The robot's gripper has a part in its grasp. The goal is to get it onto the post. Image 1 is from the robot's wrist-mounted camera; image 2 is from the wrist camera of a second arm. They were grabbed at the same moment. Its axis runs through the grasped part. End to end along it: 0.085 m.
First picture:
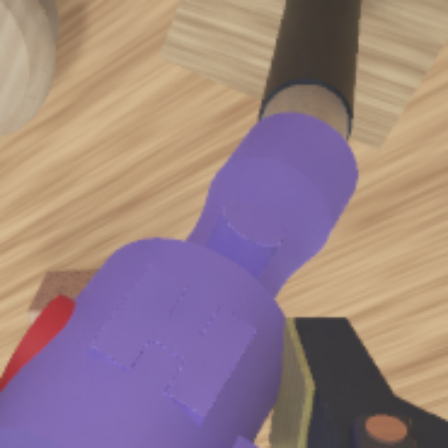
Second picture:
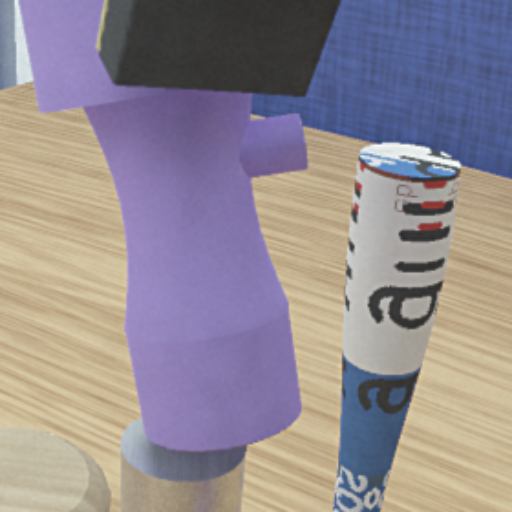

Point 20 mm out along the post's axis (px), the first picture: [285, 240]
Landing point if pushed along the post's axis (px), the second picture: [221, 438]
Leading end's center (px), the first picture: [298, 165]
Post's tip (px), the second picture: [183, 443]
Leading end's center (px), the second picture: [223, 419]
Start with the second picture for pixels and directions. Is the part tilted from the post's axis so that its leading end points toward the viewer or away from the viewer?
Toward
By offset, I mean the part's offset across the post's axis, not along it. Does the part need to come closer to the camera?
Yes.
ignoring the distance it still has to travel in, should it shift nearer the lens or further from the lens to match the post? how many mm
nearer the lens, 1.7 mm
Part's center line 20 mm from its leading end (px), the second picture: [200, 281]
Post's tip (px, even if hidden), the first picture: [294, 183]
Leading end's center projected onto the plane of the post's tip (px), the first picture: [300, 157]
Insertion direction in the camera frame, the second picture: [-0.01, 0.86, 0.52]
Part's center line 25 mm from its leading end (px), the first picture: [245, 246]
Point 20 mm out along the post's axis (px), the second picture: [189, 317]
